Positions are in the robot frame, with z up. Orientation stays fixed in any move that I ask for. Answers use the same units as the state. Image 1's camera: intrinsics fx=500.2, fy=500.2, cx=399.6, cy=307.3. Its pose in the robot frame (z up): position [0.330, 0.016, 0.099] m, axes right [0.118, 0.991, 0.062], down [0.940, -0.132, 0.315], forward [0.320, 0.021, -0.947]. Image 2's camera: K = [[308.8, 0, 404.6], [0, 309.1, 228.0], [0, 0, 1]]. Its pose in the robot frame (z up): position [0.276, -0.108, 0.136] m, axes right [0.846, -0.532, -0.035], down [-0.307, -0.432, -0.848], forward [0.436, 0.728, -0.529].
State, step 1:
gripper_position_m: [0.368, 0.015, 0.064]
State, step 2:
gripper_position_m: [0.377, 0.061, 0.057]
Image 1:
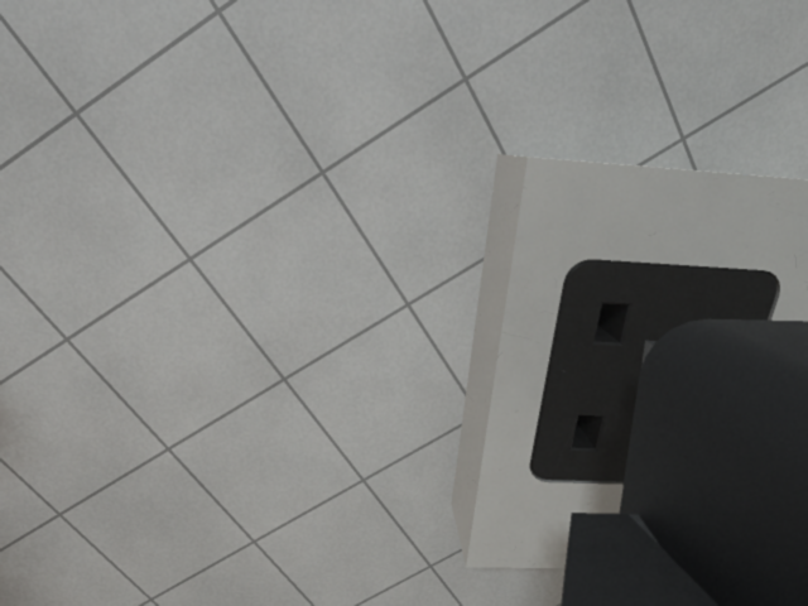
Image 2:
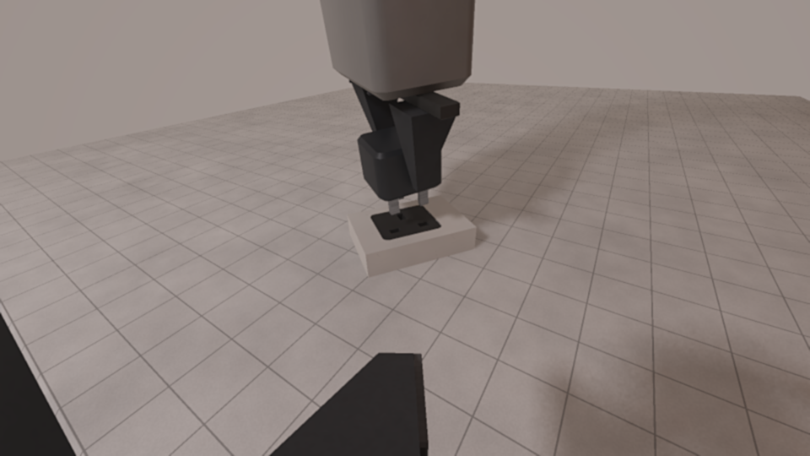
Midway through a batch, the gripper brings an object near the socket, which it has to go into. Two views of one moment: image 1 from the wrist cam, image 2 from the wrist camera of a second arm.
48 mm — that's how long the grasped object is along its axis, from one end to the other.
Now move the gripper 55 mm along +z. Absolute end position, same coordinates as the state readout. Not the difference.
[0.377, 0.061, 0.112]
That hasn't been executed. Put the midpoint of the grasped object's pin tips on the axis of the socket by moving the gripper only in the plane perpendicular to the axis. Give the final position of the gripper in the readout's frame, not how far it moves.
[0.377, 0.061, 0.057]
